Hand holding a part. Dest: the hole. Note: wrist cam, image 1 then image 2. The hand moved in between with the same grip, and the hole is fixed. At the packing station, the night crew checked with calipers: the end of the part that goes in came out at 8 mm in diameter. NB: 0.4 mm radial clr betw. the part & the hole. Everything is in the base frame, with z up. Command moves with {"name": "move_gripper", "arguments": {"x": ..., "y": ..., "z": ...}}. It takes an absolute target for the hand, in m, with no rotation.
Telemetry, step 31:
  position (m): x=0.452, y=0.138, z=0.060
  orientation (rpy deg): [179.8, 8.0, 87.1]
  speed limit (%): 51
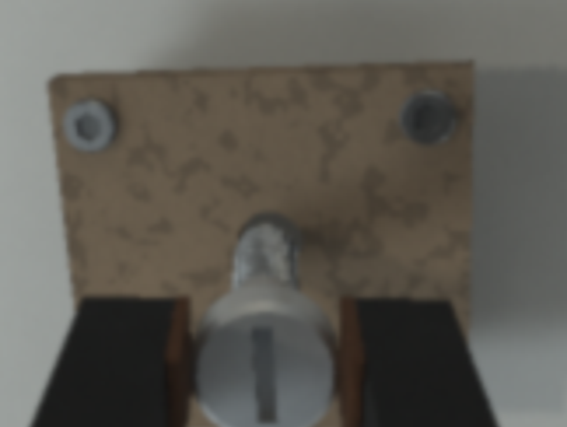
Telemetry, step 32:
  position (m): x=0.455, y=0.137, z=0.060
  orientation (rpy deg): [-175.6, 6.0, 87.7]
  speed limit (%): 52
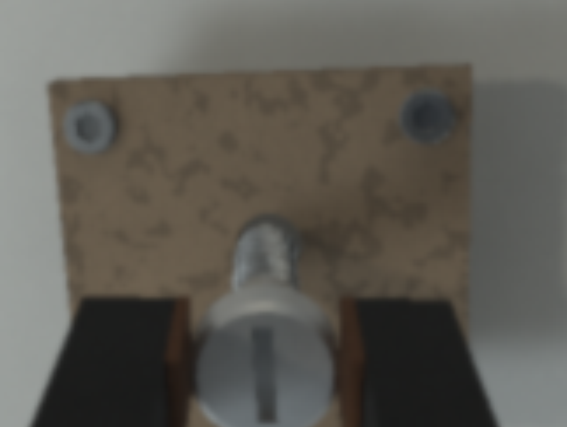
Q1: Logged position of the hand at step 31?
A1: x=0.452, y=0.138, z=0.060
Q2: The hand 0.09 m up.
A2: {"name": "move_gripper", "arguments": {"x": 0.455, "y": 0.137, "z": 0.150}}
